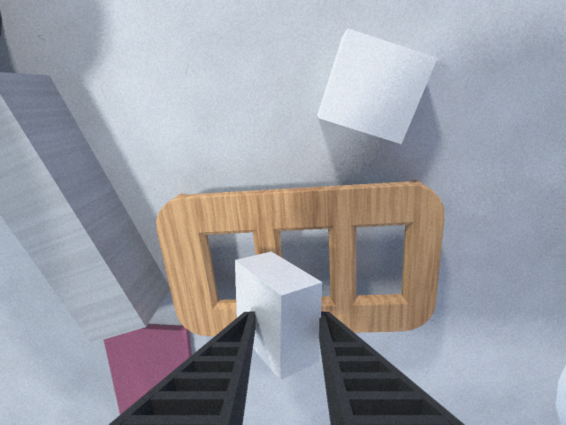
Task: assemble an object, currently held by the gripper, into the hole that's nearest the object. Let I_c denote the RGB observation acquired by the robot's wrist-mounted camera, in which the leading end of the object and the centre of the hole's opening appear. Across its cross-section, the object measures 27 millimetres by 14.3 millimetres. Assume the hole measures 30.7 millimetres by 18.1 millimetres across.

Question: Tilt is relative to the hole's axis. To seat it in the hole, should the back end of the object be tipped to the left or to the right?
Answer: left
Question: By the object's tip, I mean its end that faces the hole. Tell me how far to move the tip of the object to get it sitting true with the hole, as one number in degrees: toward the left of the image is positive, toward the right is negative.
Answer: -33°
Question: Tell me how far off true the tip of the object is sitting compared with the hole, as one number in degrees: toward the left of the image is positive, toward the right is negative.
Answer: 33°
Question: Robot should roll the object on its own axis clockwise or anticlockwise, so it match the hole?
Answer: anticlockwise
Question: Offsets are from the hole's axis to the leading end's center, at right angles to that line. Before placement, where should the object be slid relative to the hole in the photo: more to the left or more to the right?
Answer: It should be slid more to the left.
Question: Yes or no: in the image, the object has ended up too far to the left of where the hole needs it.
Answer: No
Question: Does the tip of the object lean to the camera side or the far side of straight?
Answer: It leans to the far side, by 18°.
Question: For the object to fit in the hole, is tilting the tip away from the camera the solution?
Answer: No
